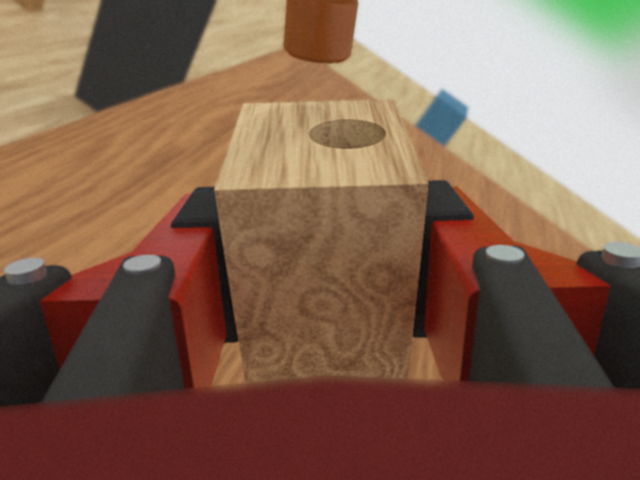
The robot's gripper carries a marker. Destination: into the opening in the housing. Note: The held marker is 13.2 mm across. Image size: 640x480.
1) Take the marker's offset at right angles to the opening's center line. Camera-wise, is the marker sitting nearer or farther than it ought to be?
farther

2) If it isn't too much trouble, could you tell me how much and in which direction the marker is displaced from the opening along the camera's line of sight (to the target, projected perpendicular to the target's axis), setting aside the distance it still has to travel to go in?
15.3 mm away from the camera

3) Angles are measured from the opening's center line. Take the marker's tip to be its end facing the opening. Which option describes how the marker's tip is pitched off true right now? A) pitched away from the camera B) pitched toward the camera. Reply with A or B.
B

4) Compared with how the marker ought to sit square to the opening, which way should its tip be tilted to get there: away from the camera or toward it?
Away from the camera

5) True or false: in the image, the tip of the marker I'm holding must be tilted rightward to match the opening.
True
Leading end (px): [316, 55]
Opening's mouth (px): [347, 133]
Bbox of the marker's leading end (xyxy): [287, 48, 345, 63]
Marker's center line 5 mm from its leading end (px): [319, 28]
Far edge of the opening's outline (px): [346, 119]
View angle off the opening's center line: 68°
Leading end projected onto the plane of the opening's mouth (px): [318, 104]
